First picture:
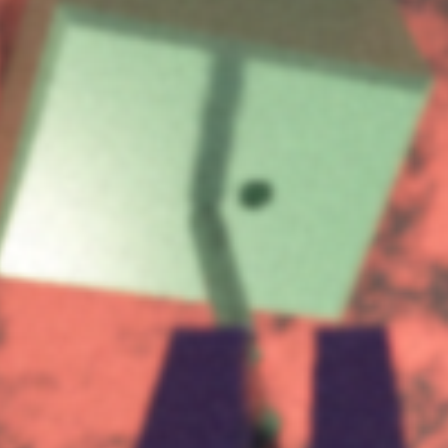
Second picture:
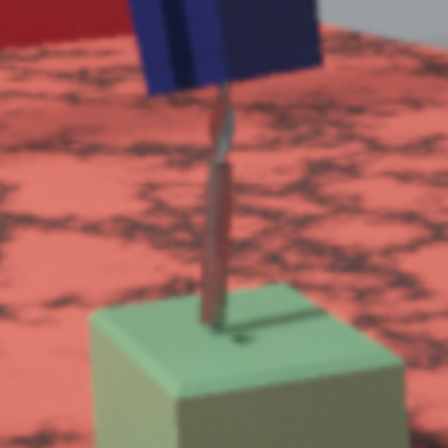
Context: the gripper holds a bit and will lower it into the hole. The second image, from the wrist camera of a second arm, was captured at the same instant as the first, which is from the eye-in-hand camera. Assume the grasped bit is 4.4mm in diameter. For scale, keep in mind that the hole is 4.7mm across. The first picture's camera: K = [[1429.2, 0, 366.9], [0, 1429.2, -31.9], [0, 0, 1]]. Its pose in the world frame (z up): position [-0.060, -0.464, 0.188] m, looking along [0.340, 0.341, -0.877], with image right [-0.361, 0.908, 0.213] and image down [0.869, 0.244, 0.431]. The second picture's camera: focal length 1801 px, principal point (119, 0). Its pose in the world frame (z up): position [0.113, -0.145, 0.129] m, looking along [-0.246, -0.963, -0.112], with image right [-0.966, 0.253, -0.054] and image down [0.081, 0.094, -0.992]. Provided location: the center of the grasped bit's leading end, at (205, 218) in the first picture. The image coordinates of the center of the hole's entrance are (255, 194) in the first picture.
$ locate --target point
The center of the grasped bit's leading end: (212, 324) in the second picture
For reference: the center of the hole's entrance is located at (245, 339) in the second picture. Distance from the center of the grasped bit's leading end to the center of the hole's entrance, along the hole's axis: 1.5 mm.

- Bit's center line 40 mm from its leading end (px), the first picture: (262, 425)
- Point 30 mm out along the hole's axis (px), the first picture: (297, 359)
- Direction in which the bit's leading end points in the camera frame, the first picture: [-0.24, -0.33, 0.91]
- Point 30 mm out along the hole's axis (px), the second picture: (236, 151)
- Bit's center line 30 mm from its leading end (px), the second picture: (221, 138)
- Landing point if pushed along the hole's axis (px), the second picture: (212, 333)
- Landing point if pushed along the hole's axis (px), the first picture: (203, 211)

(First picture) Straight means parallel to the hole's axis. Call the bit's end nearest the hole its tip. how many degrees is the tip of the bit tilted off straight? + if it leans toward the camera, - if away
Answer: -5.7°

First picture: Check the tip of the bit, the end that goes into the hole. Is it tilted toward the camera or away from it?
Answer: Away from it

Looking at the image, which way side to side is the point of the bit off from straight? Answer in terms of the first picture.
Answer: Left

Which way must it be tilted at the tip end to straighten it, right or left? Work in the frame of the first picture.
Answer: right

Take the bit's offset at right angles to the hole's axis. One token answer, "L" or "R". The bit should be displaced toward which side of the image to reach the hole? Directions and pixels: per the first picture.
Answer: R

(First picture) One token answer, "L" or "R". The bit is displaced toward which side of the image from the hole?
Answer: L

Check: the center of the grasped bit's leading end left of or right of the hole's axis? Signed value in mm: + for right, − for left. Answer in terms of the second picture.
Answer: -5.2
